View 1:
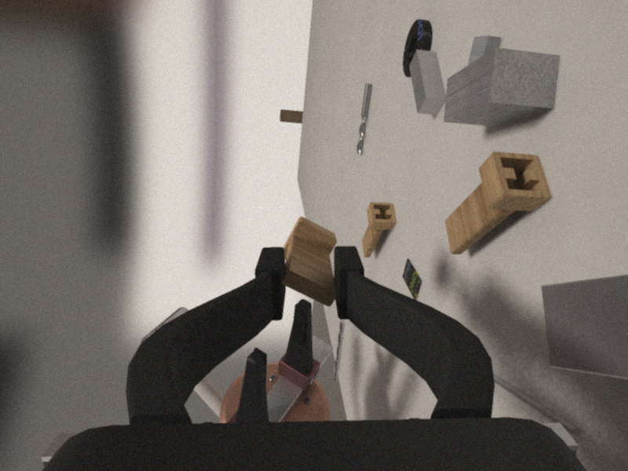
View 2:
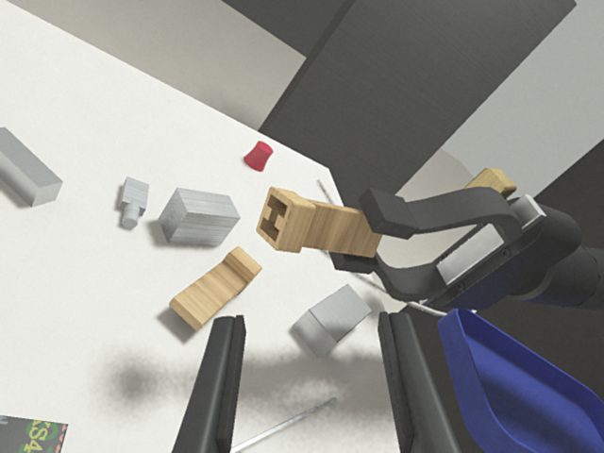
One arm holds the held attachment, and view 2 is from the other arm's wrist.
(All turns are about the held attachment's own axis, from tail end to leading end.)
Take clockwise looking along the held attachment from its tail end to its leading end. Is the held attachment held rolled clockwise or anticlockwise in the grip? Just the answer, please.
Clockwise
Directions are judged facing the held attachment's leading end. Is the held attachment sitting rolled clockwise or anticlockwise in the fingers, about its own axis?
Anticlockwise
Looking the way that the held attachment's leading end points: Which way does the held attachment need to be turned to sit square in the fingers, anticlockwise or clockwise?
Anticlockwise
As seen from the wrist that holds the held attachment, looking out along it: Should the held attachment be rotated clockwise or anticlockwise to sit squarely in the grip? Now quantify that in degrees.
28.9° anticlockwise
